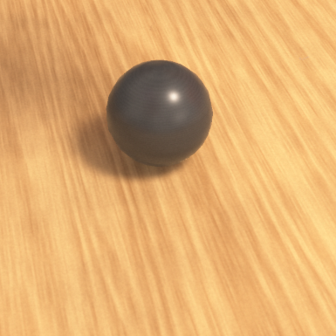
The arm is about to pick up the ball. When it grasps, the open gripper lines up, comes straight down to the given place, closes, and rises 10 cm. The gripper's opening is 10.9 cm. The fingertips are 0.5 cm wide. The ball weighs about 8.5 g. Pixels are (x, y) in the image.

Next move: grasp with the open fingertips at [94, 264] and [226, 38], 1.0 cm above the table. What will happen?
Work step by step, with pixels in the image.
Way in: clear.
The fingers overlap it by 2.0 cm from their tips.
Width at the pads: 2.9 cm
Once gripped, the pads press on it about 10° from head-on.
Weight: about 8.5 g
Center of mass: [159, 113], 0.4 cm horizontally from the middle of where it's gripped
The pads can hold that.
Answer: It's held firmly, and lifts cleanly.
